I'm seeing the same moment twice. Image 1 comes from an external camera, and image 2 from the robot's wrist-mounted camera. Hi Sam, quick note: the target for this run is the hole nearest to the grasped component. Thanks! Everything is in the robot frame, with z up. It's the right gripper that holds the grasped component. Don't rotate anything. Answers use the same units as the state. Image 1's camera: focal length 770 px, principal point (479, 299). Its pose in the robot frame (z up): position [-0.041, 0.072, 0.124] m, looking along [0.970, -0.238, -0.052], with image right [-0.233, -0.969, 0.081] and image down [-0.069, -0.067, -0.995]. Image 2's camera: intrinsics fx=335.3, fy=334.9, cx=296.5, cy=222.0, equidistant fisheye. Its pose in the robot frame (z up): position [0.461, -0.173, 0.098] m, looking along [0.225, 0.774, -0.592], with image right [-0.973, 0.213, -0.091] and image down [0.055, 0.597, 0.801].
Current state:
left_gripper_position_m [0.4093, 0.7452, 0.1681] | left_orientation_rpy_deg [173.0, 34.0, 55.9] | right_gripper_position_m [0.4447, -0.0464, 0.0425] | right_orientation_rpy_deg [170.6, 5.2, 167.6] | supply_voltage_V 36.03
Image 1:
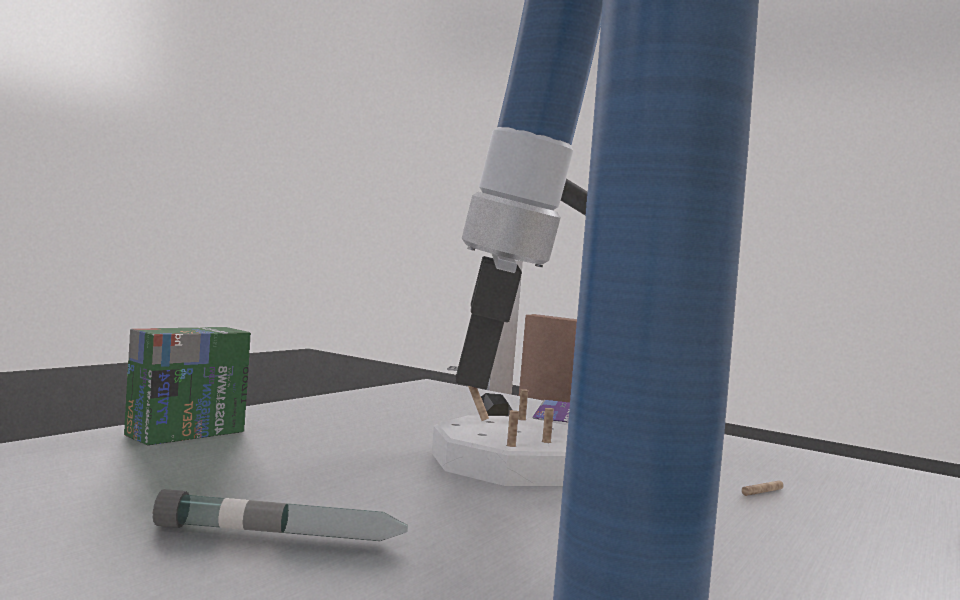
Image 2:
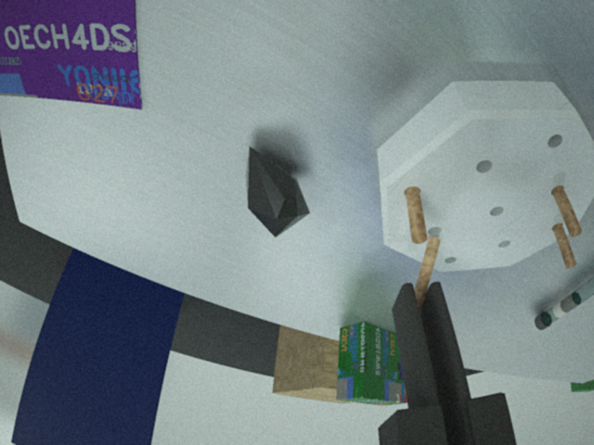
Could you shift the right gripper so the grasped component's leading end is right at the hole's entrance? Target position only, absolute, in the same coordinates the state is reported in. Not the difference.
[0.4449, -0.0497, 0.0411]
